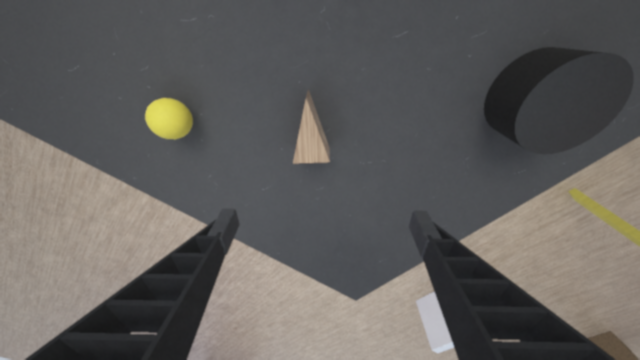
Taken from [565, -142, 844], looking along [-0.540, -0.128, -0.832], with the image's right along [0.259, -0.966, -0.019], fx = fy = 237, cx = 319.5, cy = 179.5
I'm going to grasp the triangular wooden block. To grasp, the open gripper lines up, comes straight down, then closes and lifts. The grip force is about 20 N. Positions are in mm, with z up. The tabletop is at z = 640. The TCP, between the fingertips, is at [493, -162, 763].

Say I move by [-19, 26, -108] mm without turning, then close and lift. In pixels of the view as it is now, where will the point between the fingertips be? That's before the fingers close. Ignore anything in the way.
[290, 141]

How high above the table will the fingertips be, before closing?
14 mm

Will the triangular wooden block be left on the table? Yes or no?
No
